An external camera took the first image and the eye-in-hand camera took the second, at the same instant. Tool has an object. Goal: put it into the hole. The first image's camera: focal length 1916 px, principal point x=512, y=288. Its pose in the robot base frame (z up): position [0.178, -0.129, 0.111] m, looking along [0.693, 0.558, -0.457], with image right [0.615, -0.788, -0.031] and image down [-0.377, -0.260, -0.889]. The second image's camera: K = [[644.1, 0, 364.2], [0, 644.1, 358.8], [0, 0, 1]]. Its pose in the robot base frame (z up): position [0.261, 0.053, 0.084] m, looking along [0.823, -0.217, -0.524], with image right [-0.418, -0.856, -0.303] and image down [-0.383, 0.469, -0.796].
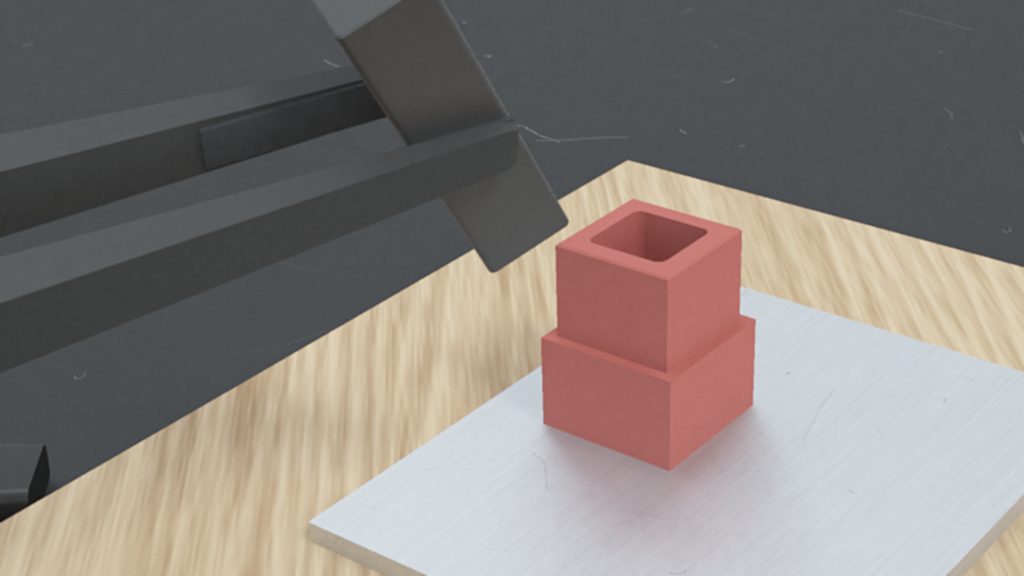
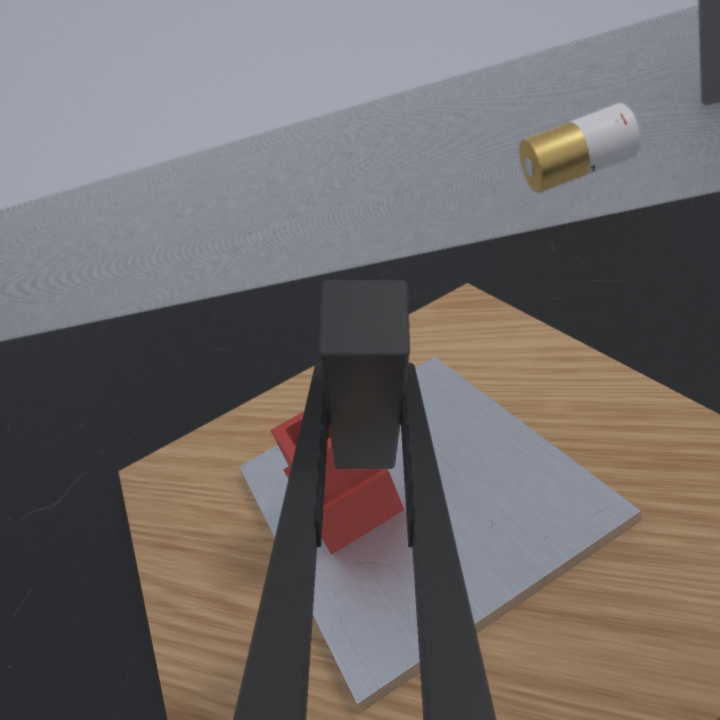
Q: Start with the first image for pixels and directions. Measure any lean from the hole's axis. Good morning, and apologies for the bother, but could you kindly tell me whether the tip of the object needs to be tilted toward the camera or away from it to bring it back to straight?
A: Toward
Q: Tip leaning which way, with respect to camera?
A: Away from the camera.
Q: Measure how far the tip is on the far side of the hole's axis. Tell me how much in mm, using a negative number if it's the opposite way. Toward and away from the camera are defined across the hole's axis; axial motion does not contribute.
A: -36.1
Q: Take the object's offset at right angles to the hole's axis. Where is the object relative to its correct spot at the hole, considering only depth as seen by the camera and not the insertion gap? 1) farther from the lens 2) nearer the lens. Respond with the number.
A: 2
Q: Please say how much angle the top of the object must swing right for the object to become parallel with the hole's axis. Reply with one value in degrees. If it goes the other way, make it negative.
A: +18
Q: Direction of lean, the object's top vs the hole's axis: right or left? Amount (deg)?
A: 18 deg left
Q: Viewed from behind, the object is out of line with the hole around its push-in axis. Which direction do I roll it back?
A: Counterclockwise
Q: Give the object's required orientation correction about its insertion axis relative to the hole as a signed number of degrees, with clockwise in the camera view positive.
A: -31°
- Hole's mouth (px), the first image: x=649, y=235
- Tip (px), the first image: x=511, y=220
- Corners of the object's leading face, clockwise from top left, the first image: x=453, y=216, x=530, y=166, x=572, y=224, x=492, y=276
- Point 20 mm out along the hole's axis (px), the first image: x=649, y=124
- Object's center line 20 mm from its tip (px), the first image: x=462, y=140
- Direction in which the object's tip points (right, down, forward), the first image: [0.34, 0.53, 0.78]
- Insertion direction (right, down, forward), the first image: [0.03, 0.89, 0.46]
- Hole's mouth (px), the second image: x=314, y=428
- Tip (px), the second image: x=364, y=440
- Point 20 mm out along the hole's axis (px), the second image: x=290, y=376
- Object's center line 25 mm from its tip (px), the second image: x=364, y=394
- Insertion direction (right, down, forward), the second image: [0.30, 0.80, 0.52]
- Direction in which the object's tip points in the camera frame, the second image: [0.00, 0.47, 0.88]
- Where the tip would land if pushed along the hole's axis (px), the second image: x=389, y=500
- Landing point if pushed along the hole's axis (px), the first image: x=515, y=341
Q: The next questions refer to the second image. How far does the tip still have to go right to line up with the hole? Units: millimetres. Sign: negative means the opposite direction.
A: -10.6
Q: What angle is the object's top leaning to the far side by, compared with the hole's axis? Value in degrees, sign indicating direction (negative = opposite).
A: -33
